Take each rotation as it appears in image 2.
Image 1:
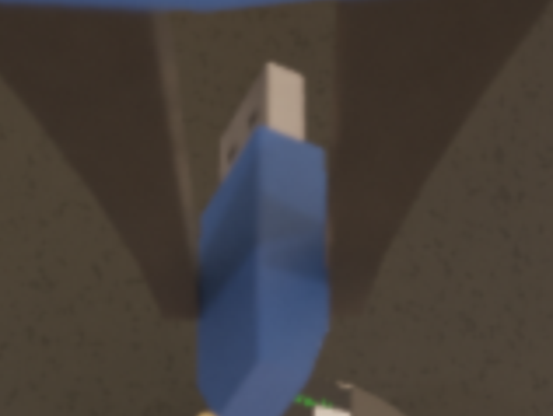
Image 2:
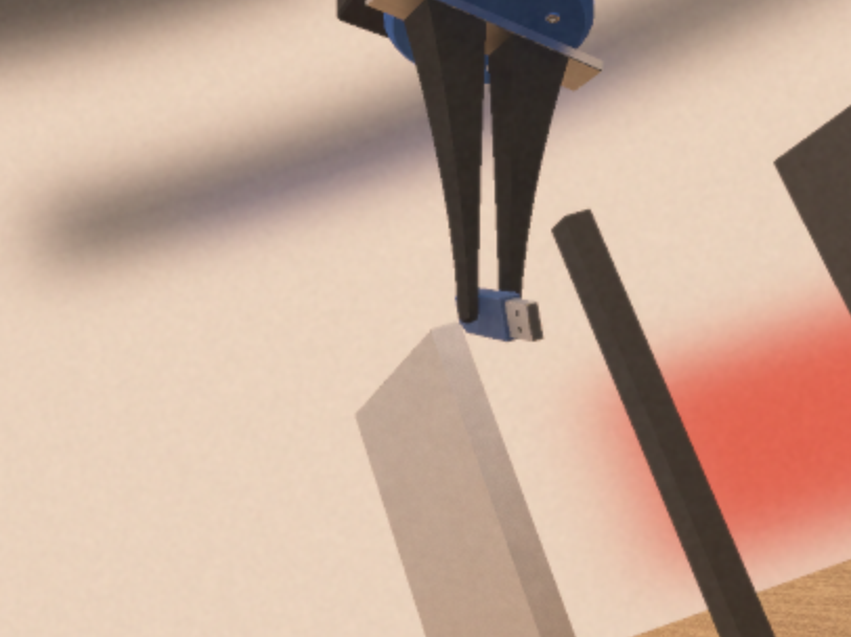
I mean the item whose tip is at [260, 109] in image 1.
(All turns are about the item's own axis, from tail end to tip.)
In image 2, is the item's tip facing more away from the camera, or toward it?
Toward
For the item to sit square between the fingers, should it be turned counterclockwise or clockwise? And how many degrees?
Clockwise, 27.8°
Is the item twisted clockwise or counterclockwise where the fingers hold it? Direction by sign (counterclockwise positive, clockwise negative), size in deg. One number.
27.8
